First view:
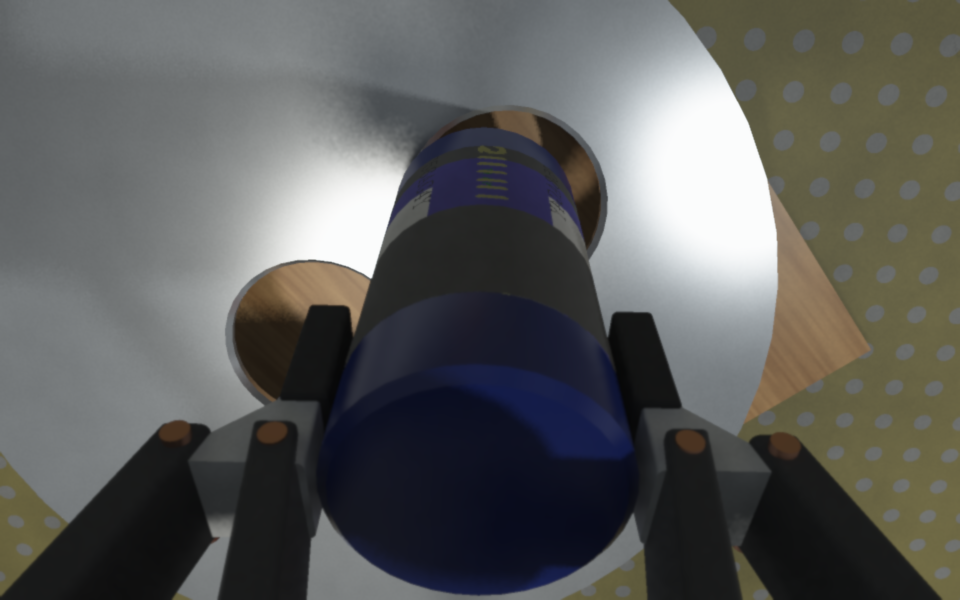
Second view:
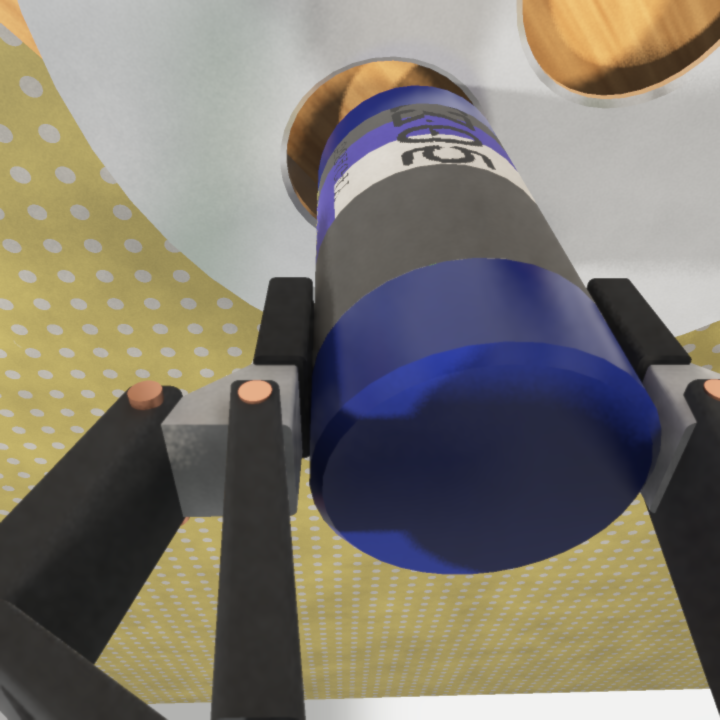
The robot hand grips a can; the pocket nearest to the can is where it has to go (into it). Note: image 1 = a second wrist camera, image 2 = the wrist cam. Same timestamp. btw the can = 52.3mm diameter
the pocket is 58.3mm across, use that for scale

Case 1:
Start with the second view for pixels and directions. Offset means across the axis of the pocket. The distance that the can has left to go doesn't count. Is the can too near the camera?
No
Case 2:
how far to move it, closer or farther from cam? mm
closer, 2 mm
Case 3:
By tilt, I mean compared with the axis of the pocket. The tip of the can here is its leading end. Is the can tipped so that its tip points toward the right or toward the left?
Its tip points toward the left.
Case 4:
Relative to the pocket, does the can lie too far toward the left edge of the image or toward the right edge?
It lies too far toward the right edge.
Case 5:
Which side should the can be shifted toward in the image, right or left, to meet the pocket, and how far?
Left, 6 mm
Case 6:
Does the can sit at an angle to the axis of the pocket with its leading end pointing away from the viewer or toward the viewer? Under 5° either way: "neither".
away
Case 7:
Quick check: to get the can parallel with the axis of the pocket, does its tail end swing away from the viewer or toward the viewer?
away
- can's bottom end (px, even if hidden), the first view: (484, 212)
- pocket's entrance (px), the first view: (505, 209)
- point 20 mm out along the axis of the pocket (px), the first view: (507, 229)
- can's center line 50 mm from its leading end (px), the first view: (482, 302)
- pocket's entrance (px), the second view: (386, 165)
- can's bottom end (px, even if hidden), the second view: (409, 179)
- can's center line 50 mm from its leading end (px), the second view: (432, 272)
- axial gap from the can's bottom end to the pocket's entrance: 6 mm
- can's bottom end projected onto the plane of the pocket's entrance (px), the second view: (407, 168)
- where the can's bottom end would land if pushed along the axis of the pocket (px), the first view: (484, 206)
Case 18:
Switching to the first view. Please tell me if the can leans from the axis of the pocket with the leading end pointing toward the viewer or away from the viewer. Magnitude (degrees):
toward, 8°
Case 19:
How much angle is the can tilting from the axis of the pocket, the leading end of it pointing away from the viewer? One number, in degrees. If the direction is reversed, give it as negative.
-8
